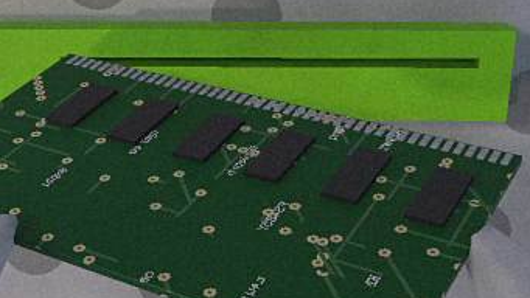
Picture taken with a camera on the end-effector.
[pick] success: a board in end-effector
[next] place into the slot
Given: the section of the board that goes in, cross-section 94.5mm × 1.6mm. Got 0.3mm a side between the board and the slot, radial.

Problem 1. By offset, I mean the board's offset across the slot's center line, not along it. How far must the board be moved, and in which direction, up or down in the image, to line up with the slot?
2.4 mm down
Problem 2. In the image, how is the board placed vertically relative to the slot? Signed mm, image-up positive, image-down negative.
+2.4 mm
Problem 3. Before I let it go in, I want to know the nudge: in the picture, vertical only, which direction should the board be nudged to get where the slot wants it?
Down
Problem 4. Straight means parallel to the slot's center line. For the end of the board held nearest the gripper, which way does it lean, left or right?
left
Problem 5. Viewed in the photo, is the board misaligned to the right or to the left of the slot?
Left
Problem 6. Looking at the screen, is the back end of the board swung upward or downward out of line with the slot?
downward
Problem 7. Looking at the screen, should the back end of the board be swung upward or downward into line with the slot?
upward
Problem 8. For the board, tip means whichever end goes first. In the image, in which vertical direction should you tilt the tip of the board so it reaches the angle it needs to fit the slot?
Down
